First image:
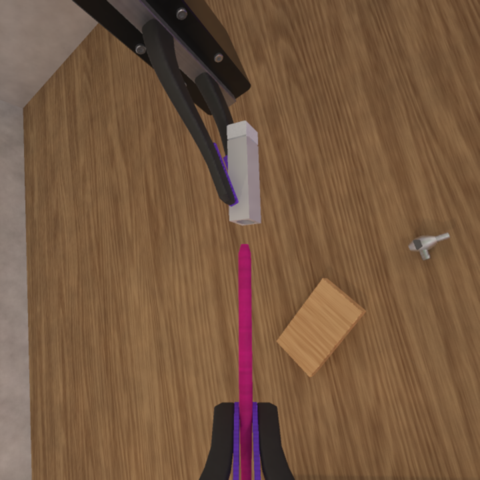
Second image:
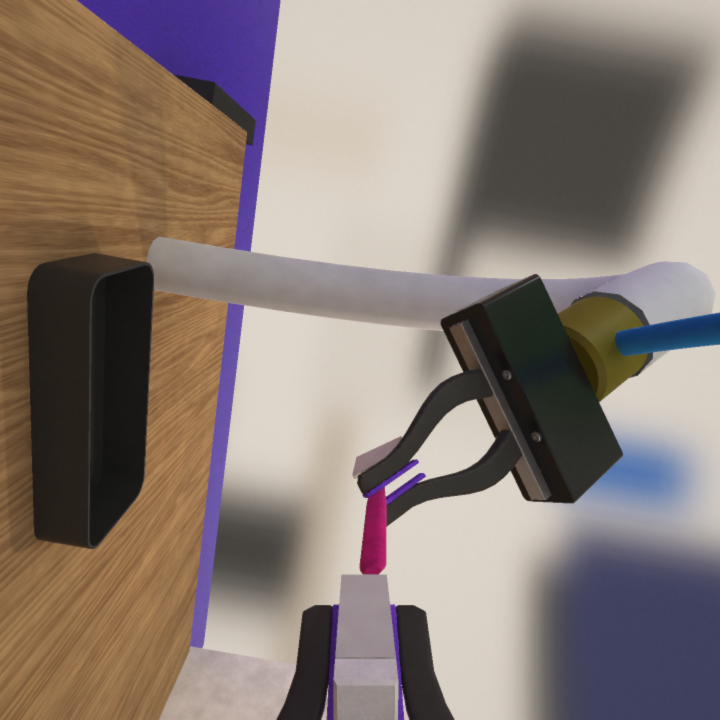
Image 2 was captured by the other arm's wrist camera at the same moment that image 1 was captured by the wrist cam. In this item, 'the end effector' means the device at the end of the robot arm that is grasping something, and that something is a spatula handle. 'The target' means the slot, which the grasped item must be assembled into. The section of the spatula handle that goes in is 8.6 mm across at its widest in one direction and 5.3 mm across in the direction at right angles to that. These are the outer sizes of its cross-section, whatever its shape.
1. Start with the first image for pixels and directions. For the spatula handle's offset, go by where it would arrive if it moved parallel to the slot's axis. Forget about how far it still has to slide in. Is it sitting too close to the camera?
Yes
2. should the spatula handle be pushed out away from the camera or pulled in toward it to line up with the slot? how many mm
pushed out away from the camera, 2.5 mm
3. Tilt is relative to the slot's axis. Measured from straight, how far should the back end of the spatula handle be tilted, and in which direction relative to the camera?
3°, away from the camera
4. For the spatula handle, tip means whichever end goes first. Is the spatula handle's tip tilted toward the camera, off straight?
No.
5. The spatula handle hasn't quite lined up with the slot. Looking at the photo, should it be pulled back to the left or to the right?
It should be pulled back to the right.
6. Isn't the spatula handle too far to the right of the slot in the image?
No
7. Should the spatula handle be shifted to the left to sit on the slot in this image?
No
